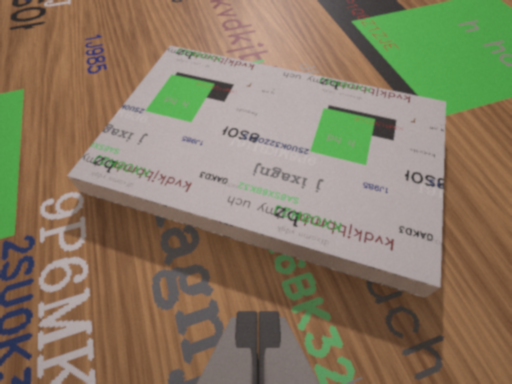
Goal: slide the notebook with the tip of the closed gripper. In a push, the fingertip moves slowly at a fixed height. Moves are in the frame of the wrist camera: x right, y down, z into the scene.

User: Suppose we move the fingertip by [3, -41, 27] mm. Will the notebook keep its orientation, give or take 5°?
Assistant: Yes.
